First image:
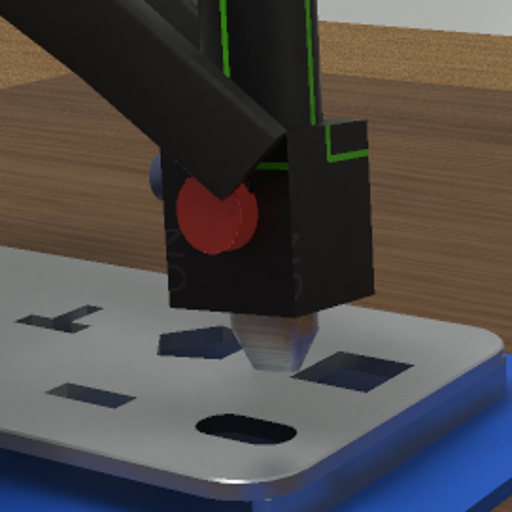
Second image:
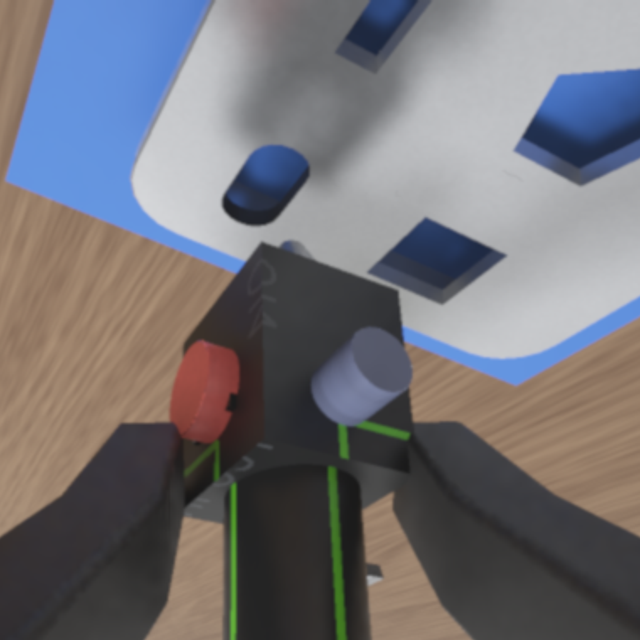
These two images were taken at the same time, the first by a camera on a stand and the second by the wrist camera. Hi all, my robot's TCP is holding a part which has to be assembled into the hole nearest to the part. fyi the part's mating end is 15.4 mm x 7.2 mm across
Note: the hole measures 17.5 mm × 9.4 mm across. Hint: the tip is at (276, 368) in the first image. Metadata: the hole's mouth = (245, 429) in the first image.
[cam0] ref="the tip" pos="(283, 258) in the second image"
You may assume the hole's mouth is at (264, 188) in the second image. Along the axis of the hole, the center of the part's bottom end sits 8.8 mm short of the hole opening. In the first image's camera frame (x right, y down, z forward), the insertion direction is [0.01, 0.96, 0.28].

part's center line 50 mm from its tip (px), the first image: (259, 51)
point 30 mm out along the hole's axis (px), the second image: (238, 361)
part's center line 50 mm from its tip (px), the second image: (293, 581)
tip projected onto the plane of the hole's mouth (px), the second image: (289, 212)
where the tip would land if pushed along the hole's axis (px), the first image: (278, 420)

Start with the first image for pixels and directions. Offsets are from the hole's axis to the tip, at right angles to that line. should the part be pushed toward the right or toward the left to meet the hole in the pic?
toward the left

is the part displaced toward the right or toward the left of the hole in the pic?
toward the right

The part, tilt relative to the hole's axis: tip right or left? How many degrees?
right, 1°

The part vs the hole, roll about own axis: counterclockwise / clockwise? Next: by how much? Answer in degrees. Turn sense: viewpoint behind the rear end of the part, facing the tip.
clockwise, 1°

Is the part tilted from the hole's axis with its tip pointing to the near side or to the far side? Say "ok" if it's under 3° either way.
near side

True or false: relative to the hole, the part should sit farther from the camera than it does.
False

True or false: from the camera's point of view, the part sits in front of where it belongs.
False

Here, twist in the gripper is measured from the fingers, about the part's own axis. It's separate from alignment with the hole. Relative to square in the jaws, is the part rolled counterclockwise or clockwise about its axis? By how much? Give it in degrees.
clockwise, 27°

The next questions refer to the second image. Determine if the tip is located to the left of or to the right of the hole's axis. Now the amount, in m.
right, 0.0042 m

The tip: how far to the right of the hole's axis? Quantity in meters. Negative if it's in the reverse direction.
+0.0042

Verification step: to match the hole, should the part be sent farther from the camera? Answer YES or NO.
NO

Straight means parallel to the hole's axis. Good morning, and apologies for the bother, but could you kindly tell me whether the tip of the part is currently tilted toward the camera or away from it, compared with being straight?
Away
